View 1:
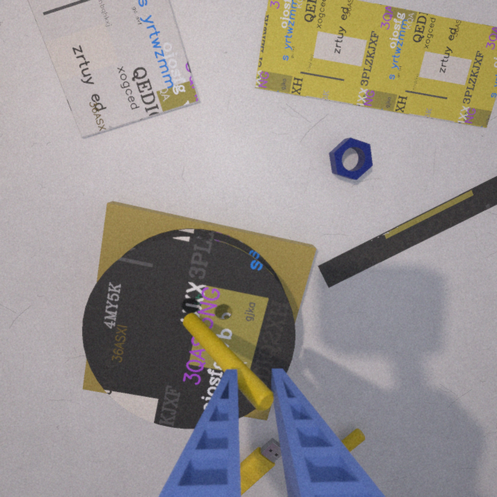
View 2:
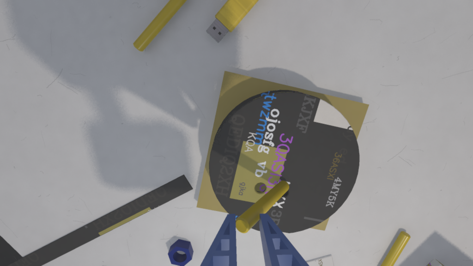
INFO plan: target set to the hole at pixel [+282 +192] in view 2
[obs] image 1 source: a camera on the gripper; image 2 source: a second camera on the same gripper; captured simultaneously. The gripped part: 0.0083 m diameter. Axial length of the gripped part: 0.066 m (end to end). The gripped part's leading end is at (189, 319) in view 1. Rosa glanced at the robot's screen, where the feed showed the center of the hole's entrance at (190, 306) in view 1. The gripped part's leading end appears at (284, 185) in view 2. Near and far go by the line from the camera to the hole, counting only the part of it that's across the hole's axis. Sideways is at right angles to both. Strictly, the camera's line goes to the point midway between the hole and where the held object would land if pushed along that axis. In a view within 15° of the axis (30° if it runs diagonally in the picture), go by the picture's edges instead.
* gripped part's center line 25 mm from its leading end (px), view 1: (213, 344)
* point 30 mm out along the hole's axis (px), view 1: (182, 335)
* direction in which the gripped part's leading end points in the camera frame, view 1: [-0.55, -0.30, 0.78]
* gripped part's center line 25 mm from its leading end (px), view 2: (271, 197)
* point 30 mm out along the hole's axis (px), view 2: (292, 215)
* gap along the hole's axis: 1.9 mm
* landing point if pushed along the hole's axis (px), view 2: (283, 184)
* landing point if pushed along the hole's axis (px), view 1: (190, 318)
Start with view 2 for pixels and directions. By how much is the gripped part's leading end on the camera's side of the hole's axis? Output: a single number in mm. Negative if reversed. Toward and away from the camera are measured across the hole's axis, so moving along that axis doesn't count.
5.8
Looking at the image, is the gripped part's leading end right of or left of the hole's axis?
right
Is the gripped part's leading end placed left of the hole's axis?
no
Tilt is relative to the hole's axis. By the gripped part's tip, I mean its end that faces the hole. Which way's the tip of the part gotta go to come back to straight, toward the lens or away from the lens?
Toward
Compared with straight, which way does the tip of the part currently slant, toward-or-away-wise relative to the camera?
Away from the camera
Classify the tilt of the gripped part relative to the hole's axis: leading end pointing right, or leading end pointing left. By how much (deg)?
26° right
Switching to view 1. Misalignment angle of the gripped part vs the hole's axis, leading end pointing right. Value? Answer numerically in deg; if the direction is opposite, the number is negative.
-32
